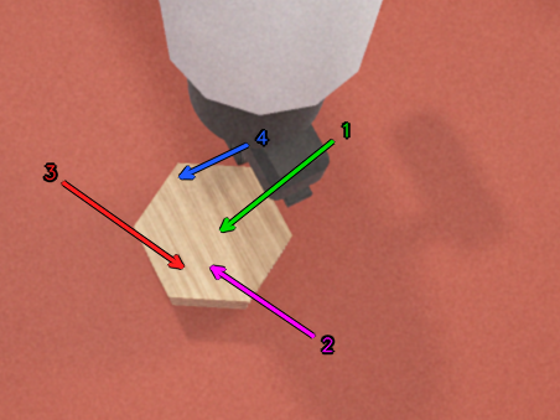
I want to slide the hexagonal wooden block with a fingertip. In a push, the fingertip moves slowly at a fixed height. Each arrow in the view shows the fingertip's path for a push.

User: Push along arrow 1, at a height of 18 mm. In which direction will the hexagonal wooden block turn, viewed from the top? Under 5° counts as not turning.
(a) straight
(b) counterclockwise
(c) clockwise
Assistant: a
